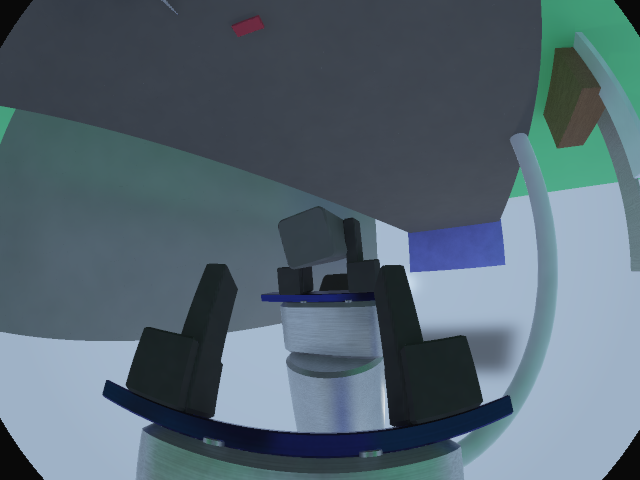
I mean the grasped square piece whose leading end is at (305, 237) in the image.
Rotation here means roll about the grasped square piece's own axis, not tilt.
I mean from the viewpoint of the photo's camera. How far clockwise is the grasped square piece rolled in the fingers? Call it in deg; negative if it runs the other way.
-11

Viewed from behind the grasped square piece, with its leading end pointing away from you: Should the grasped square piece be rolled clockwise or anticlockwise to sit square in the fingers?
Anticlockwise

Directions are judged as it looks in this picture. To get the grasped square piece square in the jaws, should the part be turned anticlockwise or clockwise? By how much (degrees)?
11 degrees clockwise

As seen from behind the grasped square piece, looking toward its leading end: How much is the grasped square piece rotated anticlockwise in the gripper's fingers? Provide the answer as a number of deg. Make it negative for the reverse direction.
-11
